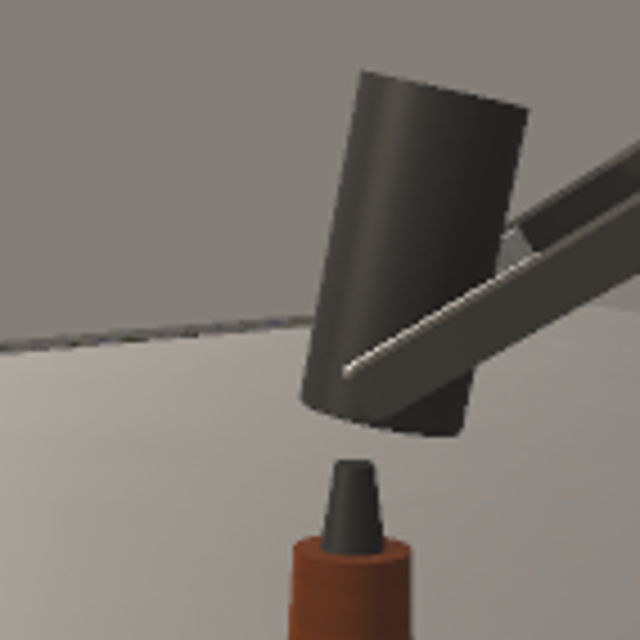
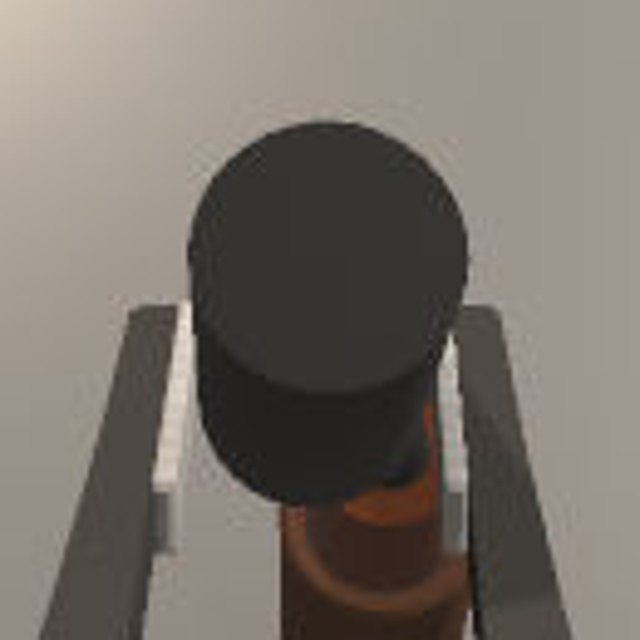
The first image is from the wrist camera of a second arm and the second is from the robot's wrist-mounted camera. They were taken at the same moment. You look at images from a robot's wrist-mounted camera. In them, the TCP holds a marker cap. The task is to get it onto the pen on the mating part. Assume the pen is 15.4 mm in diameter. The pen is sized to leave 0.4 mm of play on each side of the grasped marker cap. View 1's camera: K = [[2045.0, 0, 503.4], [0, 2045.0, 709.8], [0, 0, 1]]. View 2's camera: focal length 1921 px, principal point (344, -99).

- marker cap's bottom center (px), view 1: (380, 417)
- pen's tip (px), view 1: (354, 463)
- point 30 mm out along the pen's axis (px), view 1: (361, 196)
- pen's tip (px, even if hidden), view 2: (392, 401)
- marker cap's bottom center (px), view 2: (311, 393)
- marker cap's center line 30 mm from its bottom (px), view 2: (325, 279)
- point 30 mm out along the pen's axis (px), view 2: (408, 228)
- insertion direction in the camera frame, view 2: [-0.02, 0.62, 0.78]
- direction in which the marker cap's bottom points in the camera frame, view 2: [-0.05, 0.48, 0.87]
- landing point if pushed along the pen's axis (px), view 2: (310, 427)
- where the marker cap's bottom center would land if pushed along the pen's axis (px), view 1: (379, 476)
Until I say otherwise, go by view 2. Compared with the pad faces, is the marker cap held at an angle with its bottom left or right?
left
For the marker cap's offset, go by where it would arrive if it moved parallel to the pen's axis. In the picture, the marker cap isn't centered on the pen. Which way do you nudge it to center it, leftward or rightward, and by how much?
Rightward, 7 mm
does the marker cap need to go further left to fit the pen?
no
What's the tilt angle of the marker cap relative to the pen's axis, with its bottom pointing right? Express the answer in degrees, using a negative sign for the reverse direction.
-2
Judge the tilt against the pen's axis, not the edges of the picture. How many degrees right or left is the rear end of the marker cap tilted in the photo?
2° right.
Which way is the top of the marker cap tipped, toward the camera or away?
toward
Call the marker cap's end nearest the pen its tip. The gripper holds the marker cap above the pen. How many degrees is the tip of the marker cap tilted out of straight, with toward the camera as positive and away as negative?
-10°
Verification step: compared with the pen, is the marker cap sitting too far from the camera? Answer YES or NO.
NO
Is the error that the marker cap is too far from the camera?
No
